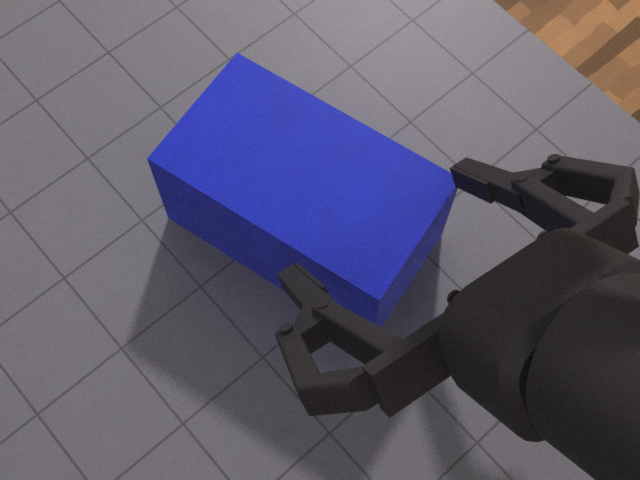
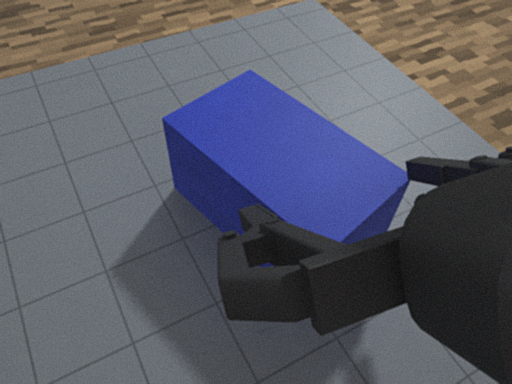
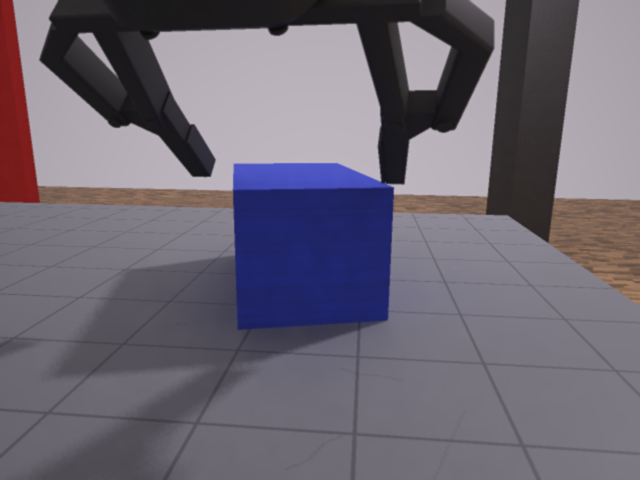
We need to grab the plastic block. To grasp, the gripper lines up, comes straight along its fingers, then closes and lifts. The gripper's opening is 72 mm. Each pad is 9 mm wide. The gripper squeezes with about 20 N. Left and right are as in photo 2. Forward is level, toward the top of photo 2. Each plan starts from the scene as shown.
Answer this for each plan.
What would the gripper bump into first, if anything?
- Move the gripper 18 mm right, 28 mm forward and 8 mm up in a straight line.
Nothing
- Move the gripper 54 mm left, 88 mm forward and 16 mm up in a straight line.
Nothing
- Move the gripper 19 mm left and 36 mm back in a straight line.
Nothing
